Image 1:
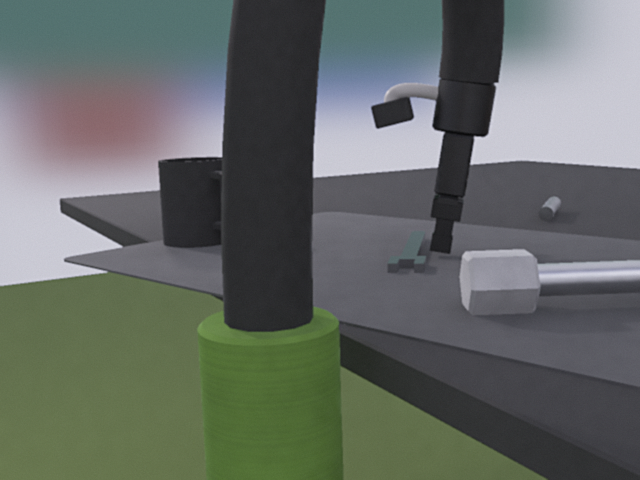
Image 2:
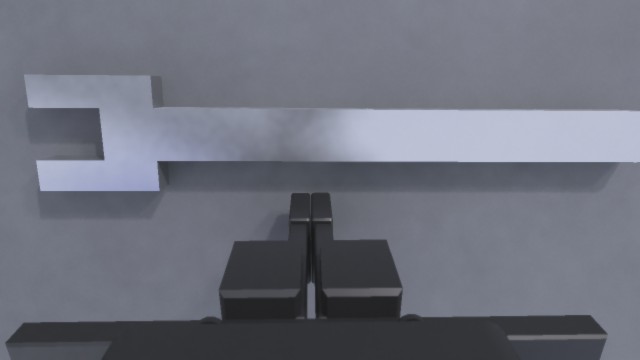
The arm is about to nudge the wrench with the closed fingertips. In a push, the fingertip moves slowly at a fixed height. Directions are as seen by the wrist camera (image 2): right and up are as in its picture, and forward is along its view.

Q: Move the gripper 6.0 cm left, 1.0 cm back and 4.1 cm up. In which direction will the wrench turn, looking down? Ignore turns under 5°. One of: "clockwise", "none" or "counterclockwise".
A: clockwise

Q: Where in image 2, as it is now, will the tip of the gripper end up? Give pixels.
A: (102, 84)

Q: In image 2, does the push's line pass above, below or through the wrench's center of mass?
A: Below it
